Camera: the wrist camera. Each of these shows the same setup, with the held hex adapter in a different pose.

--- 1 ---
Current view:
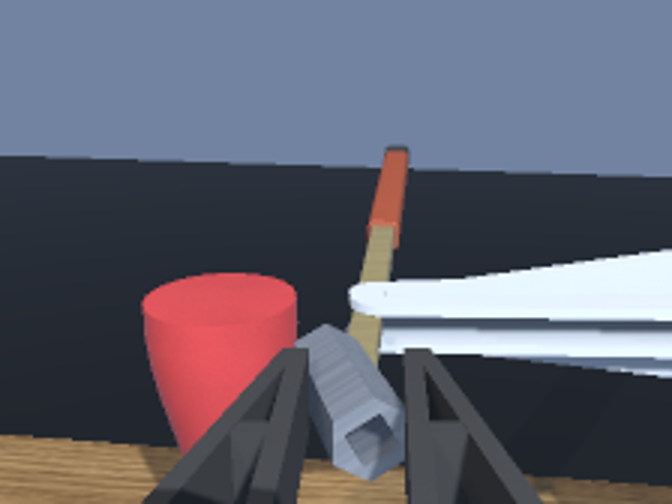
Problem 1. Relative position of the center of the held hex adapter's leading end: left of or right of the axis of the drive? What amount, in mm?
7 mm left
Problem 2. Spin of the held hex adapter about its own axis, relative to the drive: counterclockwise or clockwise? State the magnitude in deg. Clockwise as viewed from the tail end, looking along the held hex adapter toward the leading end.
27.1 degrees counterclockwise
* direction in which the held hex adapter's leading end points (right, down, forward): [-0.27, -0.25, 0.93]

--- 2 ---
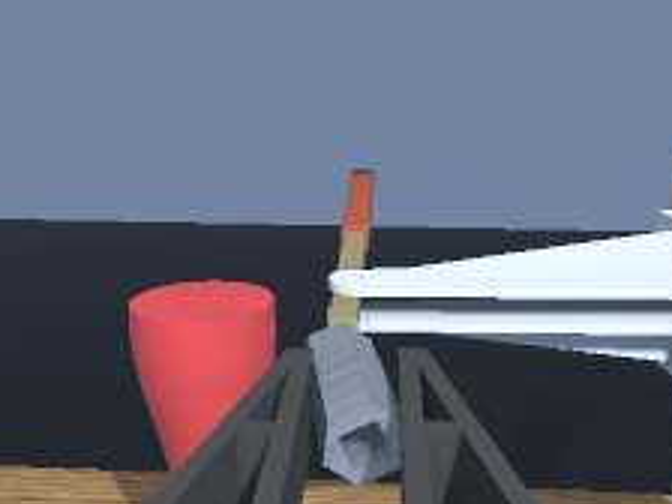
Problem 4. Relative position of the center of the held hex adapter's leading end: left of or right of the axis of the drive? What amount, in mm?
1 mm left
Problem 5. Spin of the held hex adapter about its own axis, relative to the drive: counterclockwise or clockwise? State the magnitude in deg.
22.0 degrees counterclockwise
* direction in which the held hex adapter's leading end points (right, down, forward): [-0.17, -0.29, 0.94]

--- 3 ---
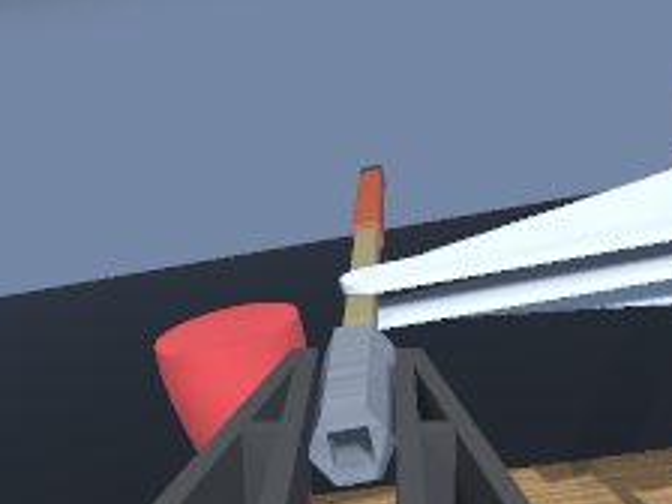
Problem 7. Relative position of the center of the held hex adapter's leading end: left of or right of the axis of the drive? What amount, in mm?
0 mm
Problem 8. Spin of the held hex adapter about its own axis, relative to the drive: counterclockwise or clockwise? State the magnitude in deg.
0.0 degrees
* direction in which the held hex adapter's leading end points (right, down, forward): [0.00, -0.31, 0.95]

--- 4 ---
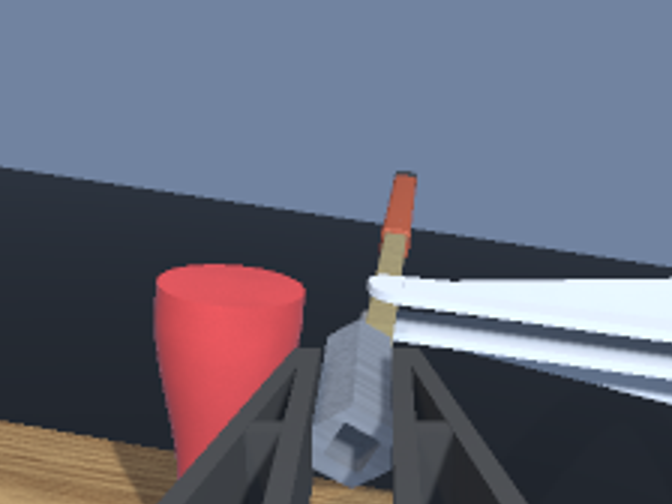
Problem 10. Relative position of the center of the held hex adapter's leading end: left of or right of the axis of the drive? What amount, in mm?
3 mm left
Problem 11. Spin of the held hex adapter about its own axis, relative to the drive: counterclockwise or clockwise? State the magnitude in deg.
24.9 degrees clockwise
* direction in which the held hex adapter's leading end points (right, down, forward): [0.00, -0.31, 0.95]

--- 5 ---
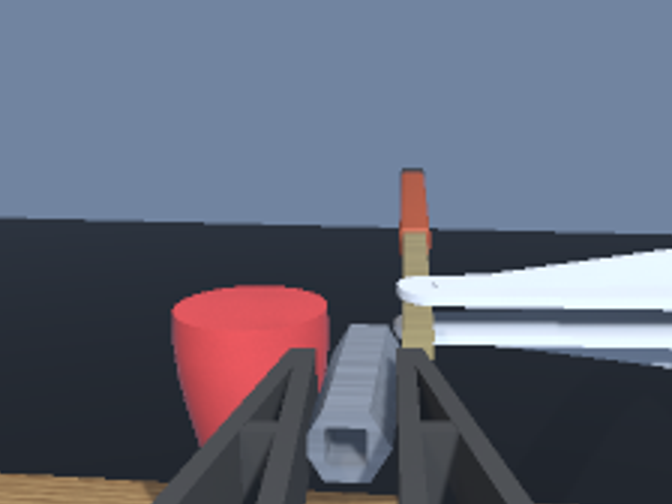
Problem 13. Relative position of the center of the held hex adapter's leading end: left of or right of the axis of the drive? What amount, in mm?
10 mm left
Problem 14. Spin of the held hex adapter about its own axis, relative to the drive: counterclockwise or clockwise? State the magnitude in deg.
0.0 degrees
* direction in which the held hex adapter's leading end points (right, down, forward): [0.08, -0.30, 0.95]

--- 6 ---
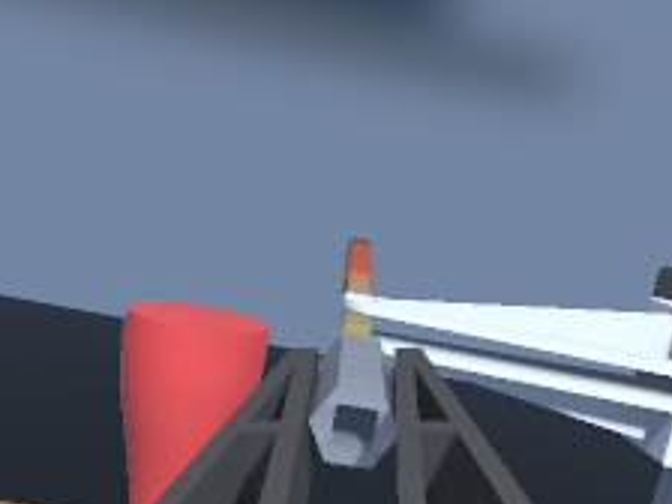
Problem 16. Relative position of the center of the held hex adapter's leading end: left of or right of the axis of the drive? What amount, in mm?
0 mm
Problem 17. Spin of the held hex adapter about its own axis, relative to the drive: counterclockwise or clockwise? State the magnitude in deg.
0.0 degrees
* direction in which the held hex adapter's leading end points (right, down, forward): [-0.03, -0.15, 0.99]
